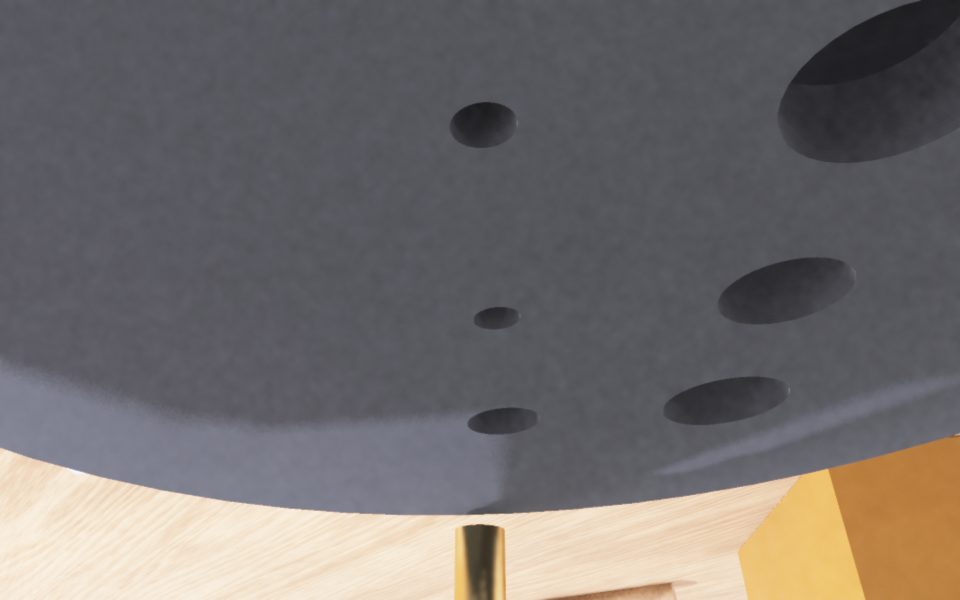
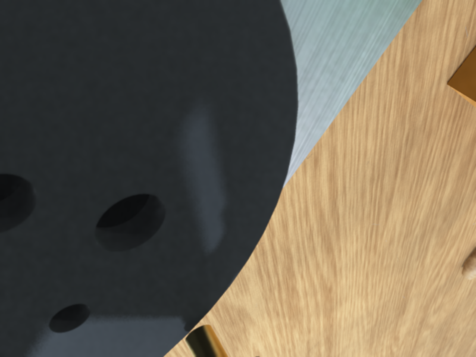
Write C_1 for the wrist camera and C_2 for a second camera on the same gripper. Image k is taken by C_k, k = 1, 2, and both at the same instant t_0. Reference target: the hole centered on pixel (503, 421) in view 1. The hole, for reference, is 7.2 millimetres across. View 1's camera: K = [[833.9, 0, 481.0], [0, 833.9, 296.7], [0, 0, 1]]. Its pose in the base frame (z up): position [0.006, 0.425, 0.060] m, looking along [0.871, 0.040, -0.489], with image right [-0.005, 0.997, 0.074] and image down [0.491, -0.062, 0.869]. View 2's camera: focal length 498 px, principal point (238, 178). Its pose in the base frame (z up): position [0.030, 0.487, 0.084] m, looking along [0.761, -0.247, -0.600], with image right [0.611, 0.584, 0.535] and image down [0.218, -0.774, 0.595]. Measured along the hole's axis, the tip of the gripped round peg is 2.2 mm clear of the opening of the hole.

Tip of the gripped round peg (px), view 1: (480, 530)
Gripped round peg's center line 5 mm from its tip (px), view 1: (480, 569)
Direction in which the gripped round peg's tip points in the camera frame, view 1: [0.00, -0.87, 0.49]
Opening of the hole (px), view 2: (70, 318)
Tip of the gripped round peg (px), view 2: (198, 334)
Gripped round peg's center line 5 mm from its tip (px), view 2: (208, 353)
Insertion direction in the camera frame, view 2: [-0.54, -0.59, 0.60]
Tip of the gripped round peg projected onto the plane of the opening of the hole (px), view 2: (193, 326)
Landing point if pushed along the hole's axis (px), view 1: (478, 514)
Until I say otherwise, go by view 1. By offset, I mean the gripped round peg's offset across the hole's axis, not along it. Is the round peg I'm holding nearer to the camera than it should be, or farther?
It's farther than it should be.
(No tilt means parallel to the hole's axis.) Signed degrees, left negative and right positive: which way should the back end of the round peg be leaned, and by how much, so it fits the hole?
+4°
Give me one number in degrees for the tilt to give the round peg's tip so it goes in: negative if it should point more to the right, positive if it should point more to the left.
+4°
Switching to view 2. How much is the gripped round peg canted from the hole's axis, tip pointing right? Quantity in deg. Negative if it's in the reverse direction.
+3
